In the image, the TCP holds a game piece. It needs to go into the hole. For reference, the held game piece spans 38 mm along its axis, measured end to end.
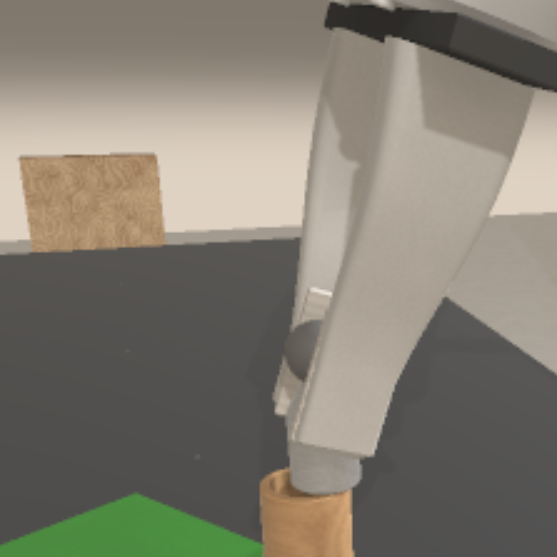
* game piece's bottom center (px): [326, 480]
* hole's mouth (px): [304, 482]
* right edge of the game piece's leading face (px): [358, 478]
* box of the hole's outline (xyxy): [269, 469, 340, 497]
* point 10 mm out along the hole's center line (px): [302, 442]
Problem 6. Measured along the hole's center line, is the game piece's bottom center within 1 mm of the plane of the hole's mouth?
yes
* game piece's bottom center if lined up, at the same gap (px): [304, 481]
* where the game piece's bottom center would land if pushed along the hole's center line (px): [326, 482]
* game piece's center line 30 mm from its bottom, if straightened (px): [320, 355]
